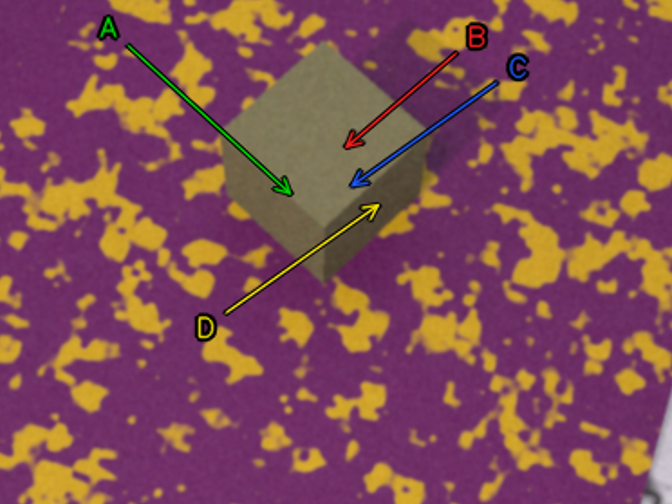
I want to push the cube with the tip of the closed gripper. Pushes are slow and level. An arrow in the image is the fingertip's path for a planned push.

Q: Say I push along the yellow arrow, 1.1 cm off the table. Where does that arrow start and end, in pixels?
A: From [226, 312] to [377, 205]

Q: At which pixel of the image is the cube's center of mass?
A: [323, 164]

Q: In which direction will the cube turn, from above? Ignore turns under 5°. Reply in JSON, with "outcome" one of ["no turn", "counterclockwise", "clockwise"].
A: {"outcome": "counterclockwise"}
